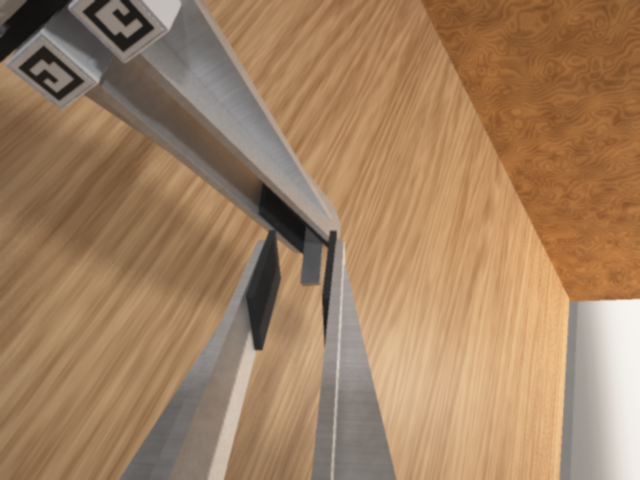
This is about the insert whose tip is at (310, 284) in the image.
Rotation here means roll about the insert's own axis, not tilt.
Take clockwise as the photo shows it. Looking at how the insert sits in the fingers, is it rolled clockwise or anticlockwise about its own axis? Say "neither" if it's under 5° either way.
Clockwise
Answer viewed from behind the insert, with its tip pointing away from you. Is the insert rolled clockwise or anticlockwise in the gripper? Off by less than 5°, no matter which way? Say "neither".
Anticlockwise
